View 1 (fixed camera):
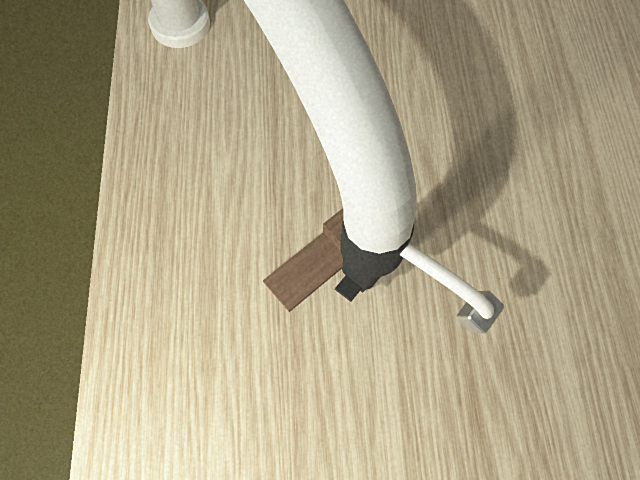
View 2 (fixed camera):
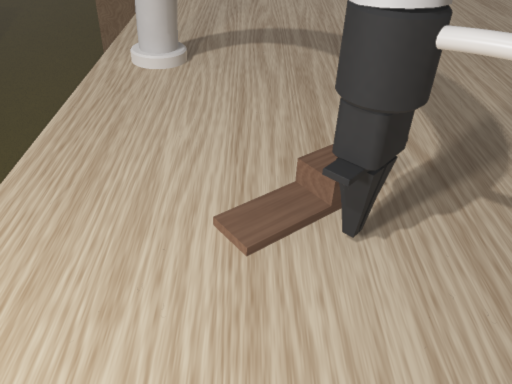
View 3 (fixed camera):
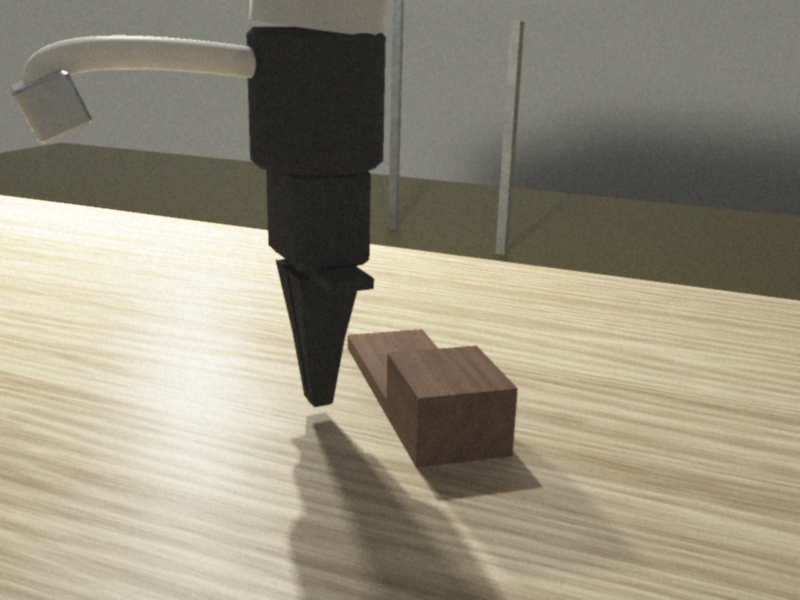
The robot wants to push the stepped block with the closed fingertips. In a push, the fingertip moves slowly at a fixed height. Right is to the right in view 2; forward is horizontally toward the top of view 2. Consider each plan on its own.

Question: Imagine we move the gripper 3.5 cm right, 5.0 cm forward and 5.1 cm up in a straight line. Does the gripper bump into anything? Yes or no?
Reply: No

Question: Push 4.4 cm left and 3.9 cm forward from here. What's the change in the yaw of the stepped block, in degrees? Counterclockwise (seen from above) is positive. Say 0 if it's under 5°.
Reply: -24

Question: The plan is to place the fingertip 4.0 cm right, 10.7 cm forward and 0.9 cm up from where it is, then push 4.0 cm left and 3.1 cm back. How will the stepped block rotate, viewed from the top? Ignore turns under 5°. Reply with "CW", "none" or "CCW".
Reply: none

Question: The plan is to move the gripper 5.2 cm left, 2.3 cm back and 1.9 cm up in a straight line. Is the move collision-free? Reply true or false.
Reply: true

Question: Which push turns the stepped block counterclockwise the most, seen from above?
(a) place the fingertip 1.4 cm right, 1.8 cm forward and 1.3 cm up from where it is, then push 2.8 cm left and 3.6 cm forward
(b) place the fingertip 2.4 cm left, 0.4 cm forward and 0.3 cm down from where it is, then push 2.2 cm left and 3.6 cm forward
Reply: (a)

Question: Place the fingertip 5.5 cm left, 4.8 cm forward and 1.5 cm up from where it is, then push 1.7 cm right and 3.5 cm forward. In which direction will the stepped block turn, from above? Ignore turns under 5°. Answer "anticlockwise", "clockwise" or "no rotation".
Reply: clockwise

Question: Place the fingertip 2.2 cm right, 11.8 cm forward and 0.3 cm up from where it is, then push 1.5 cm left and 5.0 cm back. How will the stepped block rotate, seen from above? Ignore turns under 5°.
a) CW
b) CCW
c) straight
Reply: a

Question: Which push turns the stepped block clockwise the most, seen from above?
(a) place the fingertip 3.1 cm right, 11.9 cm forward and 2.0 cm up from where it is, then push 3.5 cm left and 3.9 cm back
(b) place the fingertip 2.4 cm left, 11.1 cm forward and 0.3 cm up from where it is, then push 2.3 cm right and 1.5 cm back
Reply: (b)

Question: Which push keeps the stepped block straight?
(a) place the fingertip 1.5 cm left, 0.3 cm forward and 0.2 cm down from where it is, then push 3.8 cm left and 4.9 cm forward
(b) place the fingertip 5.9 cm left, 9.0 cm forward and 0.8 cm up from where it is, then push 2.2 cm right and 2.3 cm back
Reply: (b)

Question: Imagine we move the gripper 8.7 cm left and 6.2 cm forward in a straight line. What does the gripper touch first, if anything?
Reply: The stepped block
